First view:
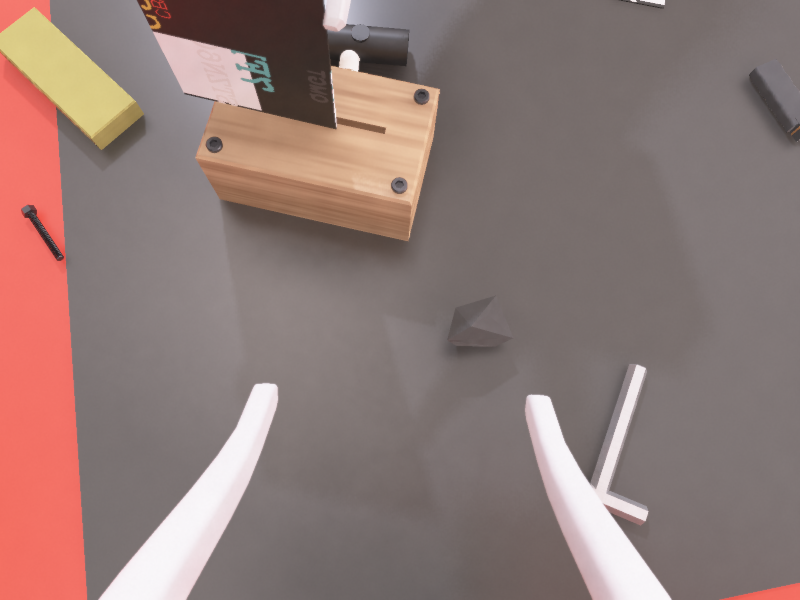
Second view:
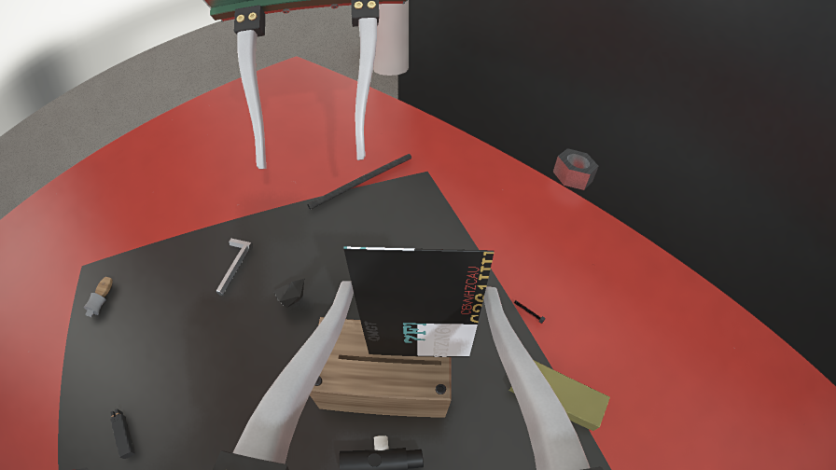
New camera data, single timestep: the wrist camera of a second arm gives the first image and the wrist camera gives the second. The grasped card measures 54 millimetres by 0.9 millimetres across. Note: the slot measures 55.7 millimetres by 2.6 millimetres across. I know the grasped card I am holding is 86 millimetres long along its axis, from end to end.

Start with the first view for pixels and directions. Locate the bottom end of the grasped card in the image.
(260, 111)
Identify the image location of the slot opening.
(307, 113)
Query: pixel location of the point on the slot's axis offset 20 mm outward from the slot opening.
(300, 81)
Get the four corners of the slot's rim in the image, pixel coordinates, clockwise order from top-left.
(231, 94), (386, 127), (384, 134), (229, 100)
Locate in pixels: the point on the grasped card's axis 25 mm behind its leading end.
(248, 70)
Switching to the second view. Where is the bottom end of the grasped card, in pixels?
(418, 355)
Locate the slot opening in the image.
(389, 360)
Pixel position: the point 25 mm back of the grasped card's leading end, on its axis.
(418, 333)
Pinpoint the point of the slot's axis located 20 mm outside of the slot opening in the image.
(387, 344)
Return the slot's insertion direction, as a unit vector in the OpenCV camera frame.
[-0.03, 0.68, 0.74]
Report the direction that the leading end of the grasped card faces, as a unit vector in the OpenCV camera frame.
[0.00, 0.70, 0.72]
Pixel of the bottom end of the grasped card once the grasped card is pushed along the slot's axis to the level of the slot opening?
(418, 356)
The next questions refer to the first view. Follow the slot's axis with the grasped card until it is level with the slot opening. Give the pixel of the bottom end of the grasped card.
(261, 112)
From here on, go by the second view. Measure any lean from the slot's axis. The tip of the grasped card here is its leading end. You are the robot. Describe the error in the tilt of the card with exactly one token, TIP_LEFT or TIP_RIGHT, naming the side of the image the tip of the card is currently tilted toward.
TIP_RIGHT
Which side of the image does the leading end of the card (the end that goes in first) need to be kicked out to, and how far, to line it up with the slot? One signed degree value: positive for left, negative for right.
1.6°
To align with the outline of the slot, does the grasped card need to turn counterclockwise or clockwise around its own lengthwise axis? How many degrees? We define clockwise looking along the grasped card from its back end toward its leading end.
0.0 degrees
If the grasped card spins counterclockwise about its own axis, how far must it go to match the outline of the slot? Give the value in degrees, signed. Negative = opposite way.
0.0
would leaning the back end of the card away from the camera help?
no
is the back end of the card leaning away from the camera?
yes
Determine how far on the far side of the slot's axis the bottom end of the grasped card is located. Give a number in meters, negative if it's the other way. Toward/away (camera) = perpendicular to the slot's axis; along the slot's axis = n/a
0.0022
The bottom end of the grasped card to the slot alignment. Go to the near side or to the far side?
Near side
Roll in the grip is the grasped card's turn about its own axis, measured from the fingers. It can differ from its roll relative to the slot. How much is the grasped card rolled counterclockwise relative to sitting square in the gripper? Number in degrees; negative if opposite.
0.0
